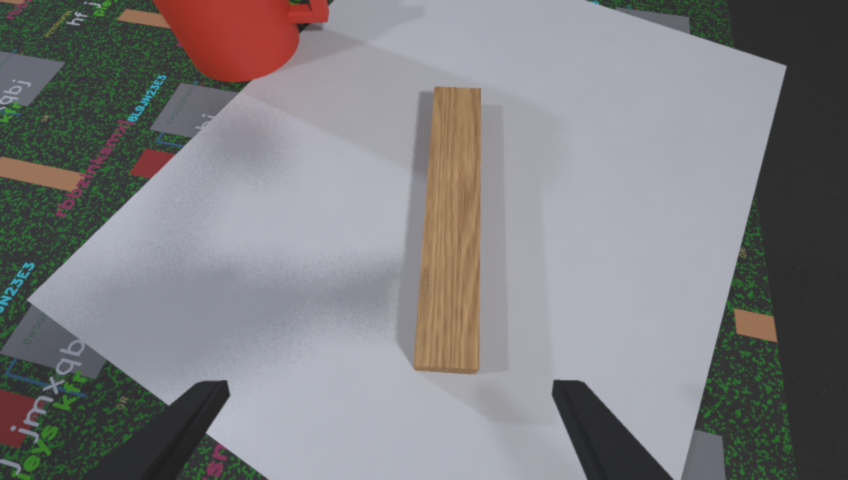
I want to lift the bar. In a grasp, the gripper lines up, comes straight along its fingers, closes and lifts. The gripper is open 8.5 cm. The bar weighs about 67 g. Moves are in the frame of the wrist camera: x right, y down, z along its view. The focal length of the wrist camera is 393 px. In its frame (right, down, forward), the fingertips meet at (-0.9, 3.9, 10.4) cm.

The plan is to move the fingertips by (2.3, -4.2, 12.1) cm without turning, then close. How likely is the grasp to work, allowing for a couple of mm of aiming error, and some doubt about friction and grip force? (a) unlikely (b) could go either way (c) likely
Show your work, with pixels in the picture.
Open fingertips: (375, 235) and (524, 234)
Their height above the table: 0.9 cm
Way in: clear.
The fingers overlap it by 2.0 cm from their tips.
Width at the pads: 3.1 cm
Once gripped, the pads press on it about 5° from head-on.
Weight: about 67 g
Center of mass: (451, 212)
The pads can hold that.
Answer: c

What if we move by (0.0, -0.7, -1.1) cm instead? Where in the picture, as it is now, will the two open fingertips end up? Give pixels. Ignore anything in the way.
(207, 374) and (566, 374)

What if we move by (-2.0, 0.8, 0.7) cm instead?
(171, 408) and (473, 407)

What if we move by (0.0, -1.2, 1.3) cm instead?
(251, 331) and (537, 330)

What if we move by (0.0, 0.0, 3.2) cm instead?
(275, 352) and (521, 351)
